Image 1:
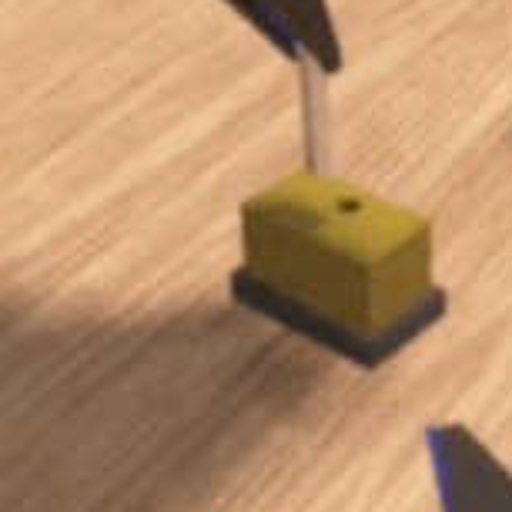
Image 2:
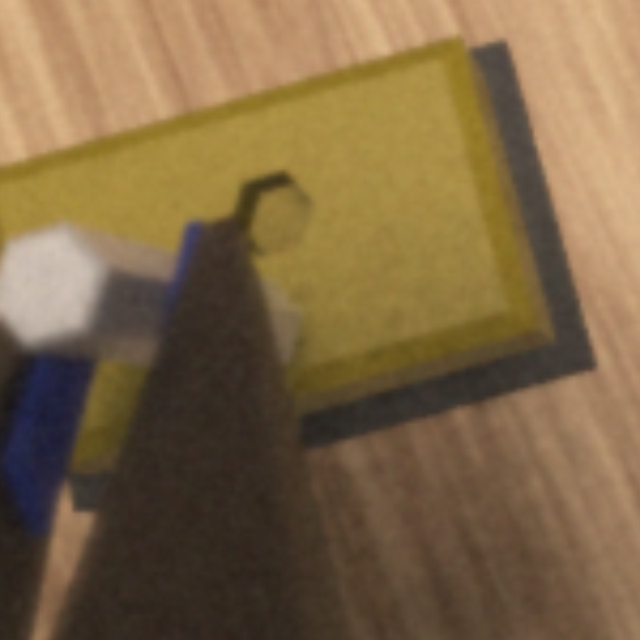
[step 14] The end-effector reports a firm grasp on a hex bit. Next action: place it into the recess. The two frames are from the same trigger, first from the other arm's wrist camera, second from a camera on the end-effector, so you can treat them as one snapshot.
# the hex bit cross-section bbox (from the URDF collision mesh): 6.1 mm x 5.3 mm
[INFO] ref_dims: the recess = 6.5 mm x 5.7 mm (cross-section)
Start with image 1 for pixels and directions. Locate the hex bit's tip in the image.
(319, 171)
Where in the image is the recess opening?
(348, 205)
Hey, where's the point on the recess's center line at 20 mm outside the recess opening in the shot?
(346, 128)
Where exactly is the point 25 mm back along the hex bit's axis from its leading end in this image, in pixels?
(312, 67)
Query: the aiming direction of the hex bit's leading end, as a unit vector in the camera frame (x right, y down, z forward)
[0.06, 0.88, 0.48]
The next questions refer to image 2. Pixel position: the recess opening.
(271, 214)
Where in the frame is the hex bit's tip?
(259, 327)
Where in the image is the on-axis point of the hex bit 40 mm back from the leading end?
(72, 290)
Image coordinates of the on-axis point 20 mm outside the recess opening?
(214, 182)
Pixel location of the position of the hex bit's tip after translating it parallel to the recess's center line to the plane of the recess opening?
(295, 337)
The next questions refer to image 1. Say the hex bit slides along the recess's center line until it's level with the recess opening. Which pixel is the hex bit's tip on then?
(320, 222)
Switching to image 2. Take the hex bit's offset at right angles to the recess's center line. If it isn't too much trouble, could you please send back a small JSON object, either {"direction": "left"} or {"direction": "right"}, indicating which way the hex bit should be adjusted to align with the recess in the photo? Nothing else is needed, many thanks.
{"direction": "left"}
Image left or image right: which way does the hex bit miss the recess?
Image right
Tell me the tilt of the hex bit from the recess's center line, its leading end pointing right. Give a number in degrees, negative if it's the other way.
+2.4
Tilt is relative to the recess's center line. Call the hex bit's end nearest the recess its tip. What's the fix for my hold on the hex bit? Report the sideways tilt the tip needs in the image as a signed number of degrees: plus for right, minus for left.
-2.4°
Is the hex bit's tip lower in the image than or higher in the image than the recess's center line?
Lower
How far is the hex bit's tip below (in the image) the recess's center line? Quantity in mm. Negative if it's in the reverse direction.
+8.7
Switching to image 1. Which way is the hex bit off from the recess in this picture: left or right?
left
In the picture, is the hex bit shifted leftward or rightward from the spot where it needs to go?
It's shifted leftward.
